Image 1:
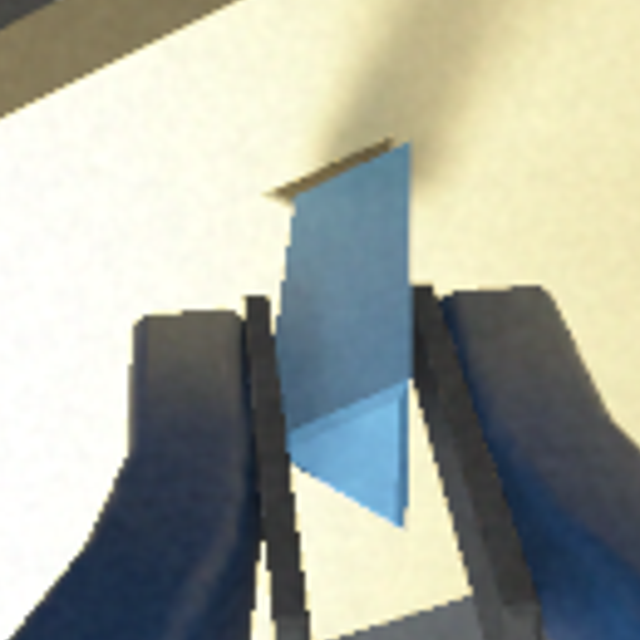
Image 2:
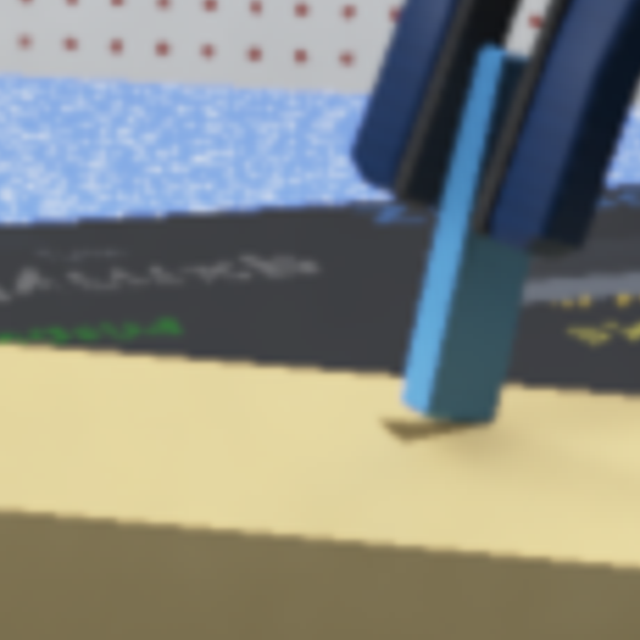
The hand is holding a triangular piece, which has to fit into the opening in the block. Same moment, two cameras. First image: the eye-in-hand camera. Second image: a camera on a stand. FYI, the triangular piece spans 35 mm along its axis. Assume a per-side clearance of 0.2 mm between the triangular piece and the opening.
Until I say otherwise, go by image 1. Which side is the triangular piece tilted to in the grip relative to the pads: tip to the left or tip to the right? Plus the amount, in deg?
7° right
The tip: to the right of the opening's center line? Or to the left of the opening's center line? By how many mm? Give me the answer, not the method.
1 mm right
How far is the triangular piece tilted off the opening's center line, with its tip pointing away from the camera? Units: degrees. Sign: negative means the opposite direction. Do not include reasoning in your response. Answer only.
14
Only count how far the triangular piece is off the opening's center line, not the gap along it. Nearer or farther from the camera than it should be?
nearer
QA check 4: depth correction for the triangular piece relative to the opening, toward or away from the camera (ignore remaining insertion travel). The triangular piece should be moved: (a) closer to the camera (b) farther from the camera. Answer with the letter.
b
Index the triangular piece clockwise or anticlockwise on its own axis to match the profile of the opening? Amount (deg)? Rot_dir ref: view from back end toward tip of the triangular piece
2° anticlockwise
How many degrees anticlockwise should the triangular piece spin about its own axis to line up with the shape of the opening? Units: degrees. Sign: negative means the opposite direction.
2
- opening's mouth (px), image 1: (351, 197)
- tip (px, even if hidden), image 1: (370, 197)
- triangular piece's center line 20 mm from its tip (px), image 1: (364, 330)
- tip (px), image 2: (439, 417)
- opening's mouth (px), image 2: (420, 427)
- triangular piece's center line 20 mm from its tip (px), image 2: (484, 206)
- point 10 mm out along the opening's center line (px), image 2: (424, 321)
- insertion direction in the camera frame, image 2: [-0.03, 1.00, 0.03]
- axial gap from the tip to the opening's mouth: 1 mm
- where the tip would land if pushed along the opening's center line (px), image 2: (438, 428)
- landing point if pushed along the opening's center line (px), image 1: (371, 188)
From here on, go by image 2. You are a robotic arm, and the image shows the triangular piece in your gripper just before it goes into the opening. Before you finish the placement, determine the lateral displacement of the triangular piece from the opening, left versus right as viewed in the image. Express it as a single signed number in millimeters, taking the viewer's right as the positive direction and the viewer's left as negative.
+2 mm
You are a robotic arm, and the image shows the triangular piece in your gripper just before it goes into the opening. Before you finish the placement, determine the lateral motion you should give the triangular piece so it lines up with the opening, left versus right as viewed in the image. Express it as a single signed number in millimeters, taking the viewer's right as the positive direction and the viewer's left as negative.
-2 mm
